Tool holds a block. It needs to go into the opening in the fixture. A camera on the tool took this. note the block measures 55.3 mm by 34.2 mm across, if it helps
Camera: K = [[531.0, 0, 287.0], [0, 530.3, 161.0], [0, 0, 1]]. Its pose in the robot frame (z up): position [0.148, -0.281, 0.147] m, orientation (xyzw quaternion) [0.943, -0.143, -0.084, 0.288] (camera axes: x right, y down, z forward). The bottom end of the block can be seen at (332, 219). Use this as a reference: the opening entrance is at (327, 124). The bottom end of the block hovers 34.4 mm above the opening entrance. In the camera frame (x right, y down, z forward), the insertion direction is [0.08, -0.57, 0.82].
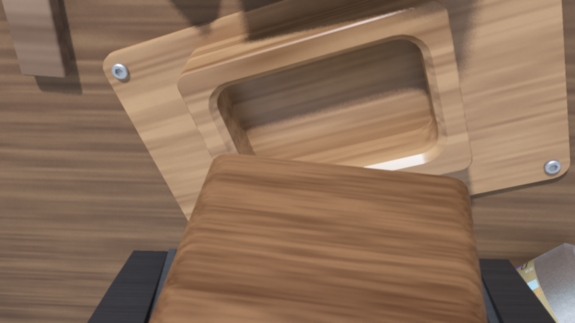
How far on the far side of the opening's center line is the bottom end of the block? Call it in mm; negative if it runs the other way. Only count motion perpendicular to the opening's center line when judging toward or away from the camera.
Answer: 5

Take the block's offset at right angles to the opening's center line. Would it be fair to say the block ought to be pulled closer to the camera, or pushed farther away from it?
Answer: pulled

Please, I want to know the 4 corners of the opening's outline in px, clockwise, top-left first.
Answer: (208, 94), (419, 36), (443, 153), (254, 195)

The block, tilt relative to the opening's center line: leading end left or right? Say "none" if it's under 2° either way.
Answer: Right

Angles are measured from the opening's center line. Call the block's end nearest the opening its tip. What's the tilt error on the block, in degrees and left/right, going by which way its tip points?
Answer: 5° right

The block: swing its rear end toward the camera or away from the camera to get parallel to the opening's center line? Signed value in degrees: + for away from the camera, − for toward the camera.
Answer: -7

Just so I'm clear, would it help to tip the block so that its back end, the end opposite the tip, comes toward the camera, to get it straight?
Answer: Yes

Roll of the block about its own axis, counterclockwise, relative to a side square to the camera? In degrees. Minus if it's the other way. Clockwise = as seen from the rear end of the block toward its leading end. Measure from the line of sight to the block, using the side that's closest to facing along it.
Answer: 1

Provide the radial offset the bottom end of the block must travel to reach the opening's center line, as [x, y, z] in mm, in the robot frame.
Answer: [-0.1, 5.2, 0.0]

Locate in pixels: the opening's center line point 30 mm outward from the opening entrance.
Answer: (326, 190)

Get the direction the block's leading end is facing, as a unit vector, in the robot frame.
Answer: [0.11, 0.09, -0.99]

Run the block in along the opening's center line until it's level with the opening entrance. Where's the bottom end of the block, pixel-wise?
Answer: (333, 139)

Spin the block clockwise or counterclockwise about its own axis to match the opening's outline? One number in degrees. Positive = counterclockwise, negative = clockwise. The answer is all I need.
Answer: 20

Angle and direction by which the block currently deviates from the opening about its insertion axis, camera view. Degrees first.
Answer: 20° clockwise

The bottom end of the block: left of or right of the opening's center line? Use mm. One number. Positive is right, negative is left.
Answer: 2

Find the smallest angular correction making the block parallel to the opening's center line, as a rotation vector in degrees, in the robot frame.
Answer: [-5, 6, 0]

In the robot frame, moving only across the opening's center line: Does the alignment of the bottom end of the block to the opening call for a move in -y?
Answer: No

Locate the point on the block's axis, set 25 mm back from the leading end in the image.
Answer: (321, 314)

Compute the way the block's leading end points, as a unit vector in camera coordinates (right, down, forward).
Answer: [0.15, -0.66, 0.74]
